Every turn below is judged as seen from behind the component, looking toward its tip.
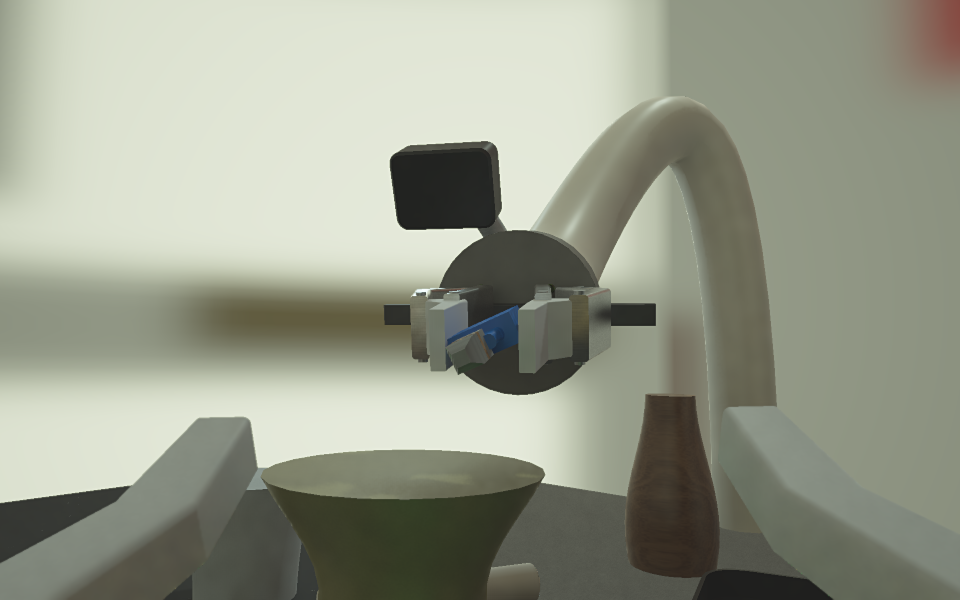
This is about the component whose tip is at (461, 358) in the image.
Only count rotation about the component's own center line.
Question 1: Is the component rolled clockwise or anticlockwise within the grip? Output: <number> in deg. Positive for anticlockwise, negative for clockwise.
-24
